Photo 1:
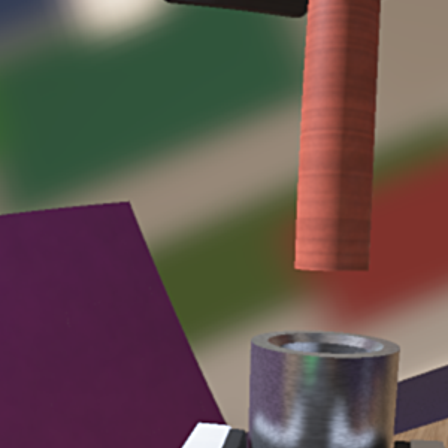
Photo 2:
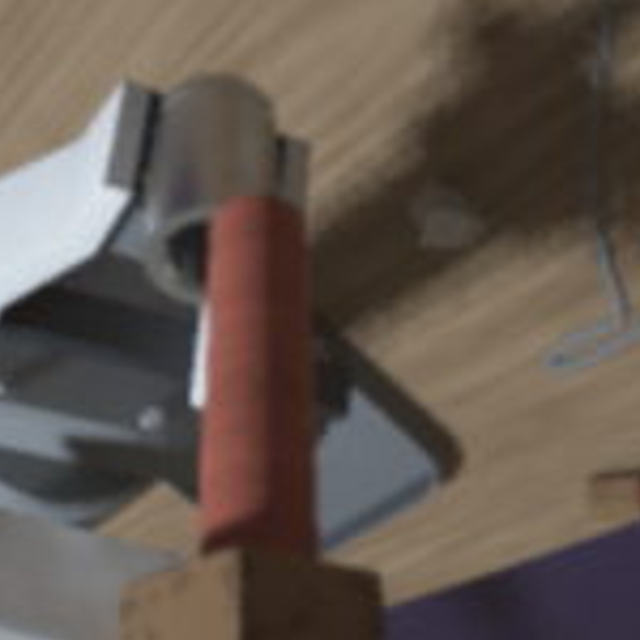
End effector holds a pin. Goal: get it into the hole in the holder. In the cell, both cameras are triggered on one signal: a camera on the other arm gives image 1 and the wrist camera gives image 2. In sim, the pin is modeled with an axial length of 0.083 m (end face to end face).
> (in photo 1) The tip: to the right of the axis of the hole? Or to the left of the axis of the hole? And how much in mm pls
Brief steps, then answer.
Tip at [331, 268], hole at [325, 342]
Gap along the axis ≈ 9.6 mm
Pushed straight in, it lands at [328, 326]
Its miss has a component of 1.8 px right
Scale that way ≈ 6.49 px/mm
Offset = 1.8 / 6.49 = 0.3 mm
Final answer: Right, 0.3 mm
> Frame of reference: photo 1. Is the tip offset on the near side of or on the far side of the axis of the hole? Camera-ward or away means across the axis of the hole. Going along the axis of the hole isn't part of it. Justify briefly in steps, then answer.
Photo 1: tip at [331, 268], hole at [325, 342]
Photo 2: tip at [259, 229], hole at [214, 258]
Let g be the gap along the axis, d the offset away from photo 1's camera, and s the offset to the right in photo 1
s ≈ 0.3 mm
In photo 1 it looks 12.2 mm out along the axis: 0.99 g + 0.17 d = 12.2
In photo 2 it looks -3.9 mm out along the axis: 0.71 g - 0.66 d + 0.24 s = -3.9
Solving: g = 9.5 mm, d = 16.3 mm
Final answer: Far side
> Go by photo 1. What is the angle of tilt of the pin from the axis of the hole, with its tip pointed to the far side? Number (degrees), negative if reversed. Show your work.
If it were straight, the pin would be seen about 88° from end-on
It's seen about 87° from end-on
Its rear end leans 88 - 87 = 1° to the near side, so its tip points to the far side
Final answer: 1
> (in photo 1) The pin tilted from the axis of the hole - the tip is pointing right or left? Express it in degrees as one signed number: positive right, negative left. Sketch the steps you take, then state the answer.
Tip at [331, 268]
30 mm back along its center line: [339, 91]
If it were straight, that would be at [344, 92]
The difference has a component of 4.8 px left
At about 6.01 px/mm, that's 4.8 / 6.01 = 0.8 mm
Its rear end leans asin(0.8 / 30) = 2° that way, so its tip points right
Final answer: 2
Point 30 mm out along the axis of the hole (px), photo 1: [339, 128]
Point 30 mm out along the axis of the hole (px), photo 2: [213, 425]
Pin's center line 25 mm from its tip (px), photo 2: [259, 381]
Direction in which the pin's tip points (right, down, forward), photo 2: [0.00, -0.85, 0.53]
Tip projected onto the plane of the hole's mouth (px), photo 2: [257, 181]
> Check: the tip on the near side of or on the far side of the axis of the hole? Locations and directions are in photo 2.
Near side
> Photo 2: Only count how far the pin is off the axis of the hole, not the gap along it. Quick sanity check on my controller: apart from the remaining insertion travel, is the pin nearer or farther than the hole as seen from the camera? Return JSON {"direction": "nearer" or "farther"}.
{"direction": "nearer"}
